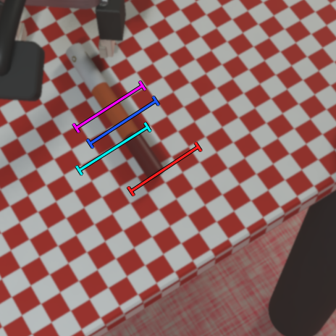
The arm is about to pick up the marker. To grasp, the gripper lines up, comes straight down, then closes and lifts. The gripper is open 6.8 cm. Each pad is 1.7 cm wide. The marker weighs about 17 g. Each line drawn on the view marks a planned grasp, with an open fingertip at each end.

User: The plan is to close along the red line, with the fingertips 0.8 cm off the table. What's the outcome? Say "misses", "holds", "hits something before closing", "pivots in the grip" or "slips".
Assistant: holds
